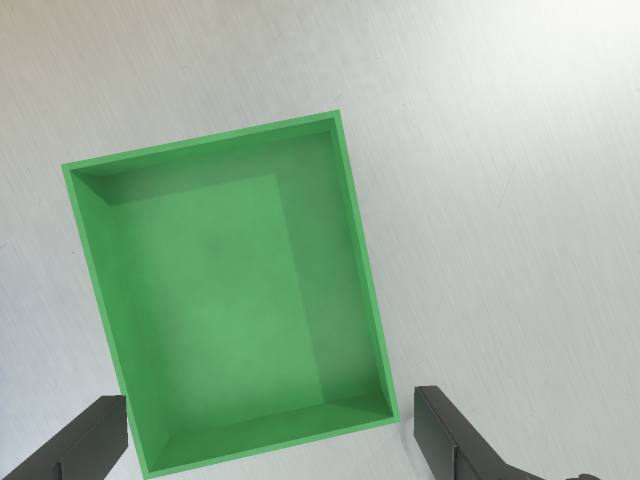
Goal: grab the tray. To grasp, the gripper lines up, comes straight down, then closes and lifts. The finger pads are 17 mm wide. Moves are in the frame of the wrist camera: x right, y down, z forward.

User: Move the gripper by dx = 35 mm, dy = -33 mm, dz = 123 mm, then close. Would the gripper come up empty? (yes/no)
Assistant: no

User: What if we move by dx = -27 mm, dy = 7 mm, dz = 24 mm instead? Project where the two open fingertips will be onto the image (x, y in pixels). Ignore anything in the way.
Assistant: (90, 409) and (331, 401)

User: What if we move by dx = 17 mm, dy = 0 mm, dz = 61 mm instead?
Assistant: (227, 359) and (416, 354)
